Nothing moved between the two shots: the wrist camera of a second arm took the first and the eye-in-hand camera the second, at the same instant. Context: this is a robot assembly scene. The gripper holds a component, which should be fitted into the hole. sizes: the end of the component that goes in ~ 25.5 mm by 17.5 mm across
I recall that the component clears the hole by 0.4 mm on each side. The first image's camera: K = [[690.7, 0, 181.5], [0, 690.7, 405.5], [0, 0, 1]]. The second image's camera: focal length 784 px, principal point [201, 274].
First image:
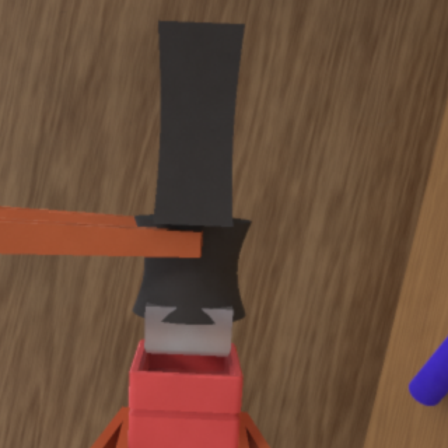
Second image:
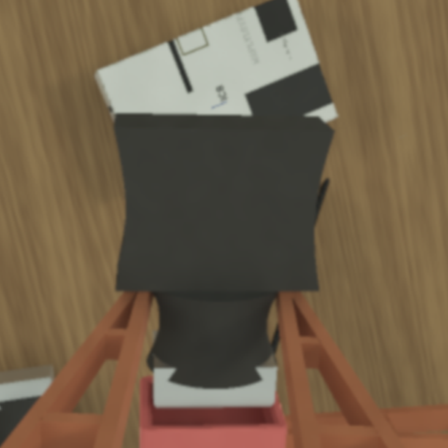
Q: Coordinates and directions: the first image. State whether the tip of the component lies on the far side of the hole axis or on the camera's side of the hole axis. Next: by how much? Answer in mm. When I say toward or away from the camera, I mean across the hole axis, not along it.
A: 0.0 mm
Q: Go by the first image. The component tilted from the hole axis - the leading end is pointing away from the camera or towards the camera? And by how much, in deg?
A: 0 degrees
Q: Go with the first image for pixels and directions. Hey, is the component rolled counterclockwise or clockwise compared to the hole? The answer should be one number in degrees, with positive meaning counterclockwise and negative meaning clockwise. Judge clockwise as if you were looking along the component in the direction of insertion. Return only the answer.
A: 0
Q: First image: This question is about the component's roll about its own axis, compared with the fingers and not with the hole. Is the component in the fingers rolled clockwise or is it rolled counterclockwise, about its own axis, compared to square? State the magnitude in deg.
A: 6 degrees counterclockwise
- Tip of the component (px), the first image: [187, 341]
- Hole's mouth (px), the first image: [187, 356]
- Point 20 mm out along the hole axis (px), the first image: [190, 265]
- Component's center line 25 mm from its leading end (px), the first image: [192, 224]
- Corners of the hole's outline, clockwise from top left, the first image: [149, 341], [225, 344], [231, 373], [141, 370]
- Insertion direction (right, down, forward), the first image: [-0.04, 0.95, 0.32]
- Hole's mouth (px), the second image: [210, 400]
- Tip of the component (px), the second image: [210, 387]
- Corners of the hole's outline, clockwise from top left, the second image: [150, 380], [262, 379], [275, 422], [151, 424]
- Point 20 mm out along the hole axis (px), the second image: [213, 319]
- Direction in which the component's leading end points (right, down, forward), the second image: [-0.03, 0.93, 0.38]
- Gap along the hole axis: 3.4 mm
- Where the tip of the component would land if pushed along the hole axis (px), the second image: [210, 400]
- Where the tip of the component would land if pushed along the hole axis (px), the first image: [187, 356]
